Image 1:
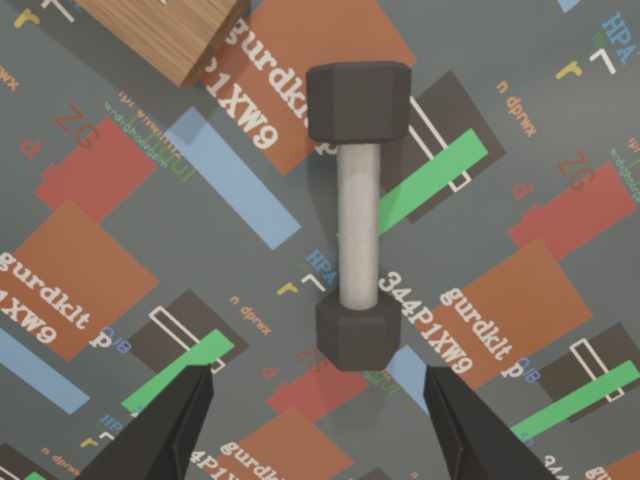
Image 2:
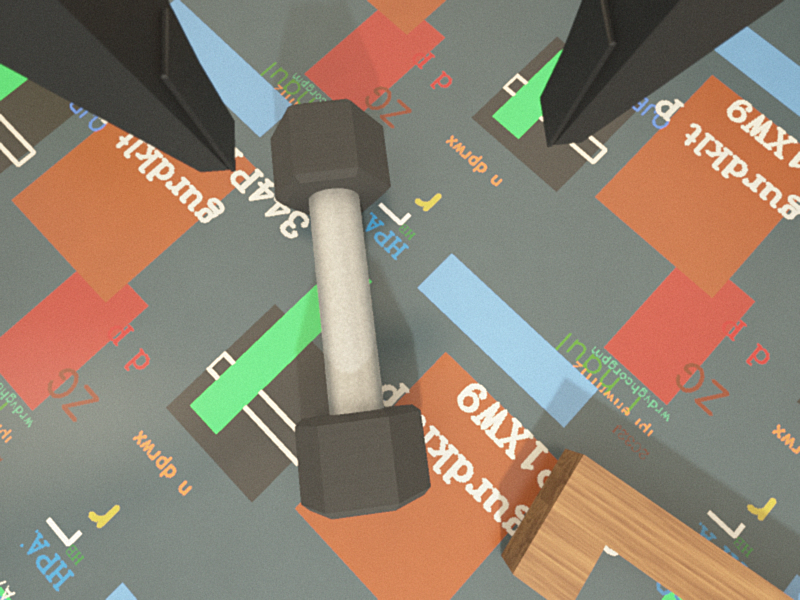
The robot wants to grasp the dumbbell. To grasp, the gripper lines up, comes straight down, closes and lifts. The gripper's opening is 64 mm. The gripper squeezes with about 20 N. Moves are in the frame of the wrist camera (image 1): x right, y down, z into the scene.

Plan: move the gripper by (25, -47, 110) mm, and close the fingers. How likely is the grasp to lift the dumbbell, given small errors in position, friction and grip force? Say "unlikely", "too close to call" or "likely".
unlikely
